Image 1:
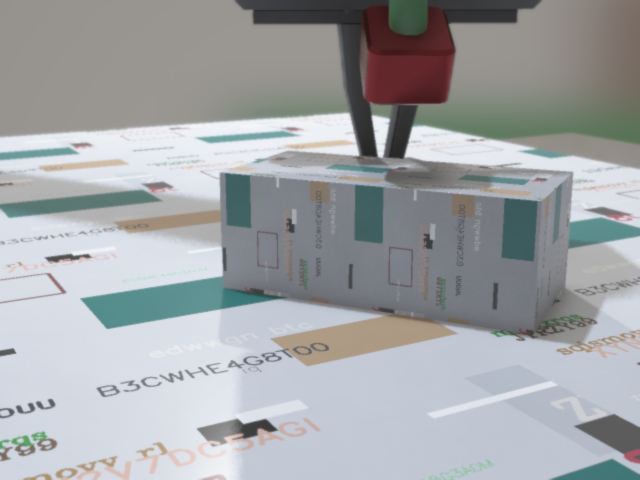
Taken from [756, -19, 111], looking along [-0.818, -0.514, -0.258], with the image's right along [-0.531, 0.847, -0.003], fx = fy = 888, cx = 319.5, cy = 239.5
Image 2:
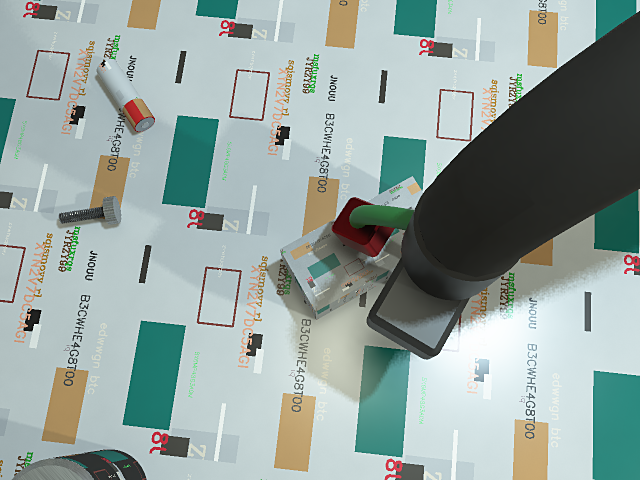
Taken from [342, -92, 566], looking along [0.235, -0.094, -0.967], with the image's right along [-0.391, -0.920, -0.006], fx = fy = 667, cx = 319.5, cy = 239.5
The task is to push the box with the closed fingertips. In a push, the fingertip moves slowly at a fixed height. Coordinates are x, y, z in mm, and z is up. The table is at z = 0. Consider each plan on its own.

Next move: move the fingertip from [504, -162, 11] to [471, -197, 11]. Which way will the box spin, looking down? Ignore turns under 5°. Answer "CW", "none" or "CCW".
CW

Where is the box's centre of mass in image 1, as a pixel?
[394, 230]

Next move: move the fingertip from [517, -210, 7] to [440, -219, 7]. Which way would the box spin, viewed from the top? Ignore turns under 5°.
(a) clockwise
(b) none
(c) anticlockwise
a

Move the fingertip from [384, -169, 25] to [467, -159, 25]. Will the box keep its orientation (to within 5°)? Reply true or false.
false

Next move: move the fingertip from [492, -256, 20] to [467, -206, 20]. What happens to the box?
It slides along with almost no turn.
